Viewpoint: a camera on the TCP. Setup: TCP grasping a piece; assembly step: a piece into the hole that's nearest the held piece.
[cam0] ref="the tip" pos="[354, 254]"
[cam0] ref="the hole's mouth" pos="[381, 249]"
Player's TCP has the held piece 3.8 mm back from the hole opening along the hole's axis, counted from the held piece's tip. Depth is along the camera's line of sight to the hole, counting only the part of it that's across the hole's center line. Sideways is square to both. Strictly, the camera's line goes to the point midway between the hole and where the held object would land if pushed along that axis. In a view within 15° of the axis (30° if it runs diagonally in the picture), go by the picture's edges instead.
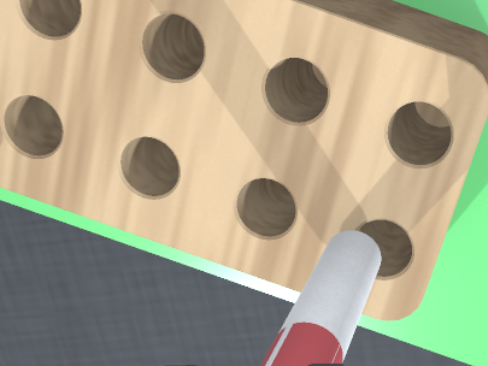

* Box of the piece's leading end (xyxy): [329, 231, 378, 277]
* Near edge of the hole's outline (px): [396, 224]
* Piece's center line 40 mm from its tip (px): [314, 339]
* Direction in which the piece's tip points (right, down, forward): [0.10, -0.42, 0.90]
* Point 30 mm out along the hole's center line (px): [354, 300]
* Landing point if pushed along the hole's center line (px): [357, 249]
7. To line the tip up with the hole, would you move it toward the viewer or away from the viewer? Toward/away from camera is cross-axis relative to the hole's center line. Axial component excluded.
Toward
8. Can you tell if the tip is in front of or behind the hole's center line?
Behind
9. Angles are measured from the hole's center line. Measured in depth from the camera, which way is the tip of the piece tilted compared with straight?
Toward the camera
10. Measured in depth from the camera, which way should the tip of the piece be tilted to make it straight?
Away from the camera
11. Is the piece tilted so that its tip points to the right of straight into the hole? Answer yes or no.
no
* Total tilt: 3°
